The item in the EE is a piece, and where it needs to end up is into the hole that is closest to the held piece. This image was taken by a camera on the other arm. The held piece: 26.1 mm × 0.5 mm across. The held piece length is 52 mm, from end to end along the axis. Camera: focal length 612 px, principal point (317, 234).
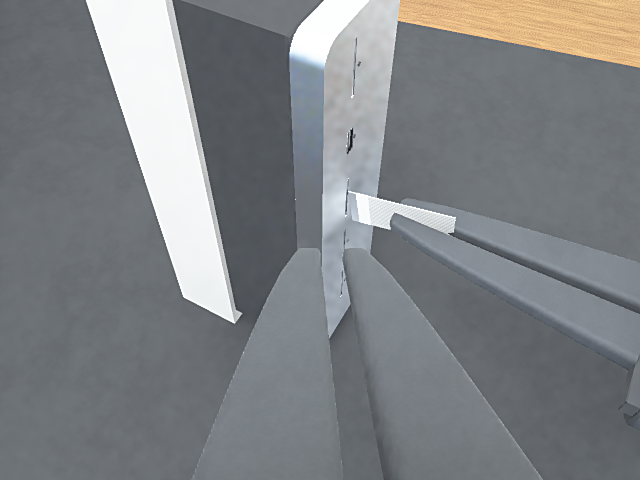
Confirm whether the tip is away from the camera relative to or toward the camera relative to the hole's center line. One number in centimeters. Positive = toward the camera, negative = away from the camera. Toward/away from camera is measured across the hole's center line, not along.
-0.86
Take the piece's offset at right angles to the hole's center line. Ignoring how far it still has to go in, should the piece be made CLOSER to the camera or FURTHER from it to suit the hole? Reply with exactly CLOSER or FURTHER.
CLOSER
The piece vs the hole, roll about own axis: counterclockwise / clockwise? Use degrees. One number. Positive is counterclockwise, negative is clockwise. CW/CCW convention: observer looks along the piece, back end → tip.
10
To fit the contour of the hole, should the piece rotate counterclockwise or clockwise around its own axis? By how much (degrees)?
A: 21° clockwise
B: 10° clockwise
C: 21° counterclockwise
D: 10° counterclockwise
B
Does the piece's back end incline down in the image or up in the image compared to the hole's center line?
Up
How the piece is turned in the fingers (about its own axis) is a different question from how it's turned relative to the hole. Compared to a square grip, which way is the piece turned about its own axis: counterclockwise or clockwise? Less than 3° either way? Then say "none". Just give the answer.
Counterclockwise
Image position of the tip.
(350, 206)
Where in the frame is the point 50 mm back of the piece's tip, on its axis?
(449, 231)
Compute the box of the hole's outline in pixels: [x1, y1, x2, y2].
[345, 178, 348, 216]
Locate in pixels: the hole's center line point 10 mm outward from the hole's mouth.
(365, 206)
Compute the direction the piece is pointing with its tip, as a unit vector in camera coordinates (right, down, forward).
[-0.92, -0.25, 0.29]
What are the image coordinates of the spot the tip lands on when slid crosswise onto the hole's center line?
(348, 199)
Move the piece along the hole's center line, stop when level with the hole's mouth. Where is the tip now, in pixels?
(348, 205)
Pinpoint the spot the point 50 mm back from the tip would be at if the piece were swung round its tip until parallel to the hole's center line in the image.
(444, 245)
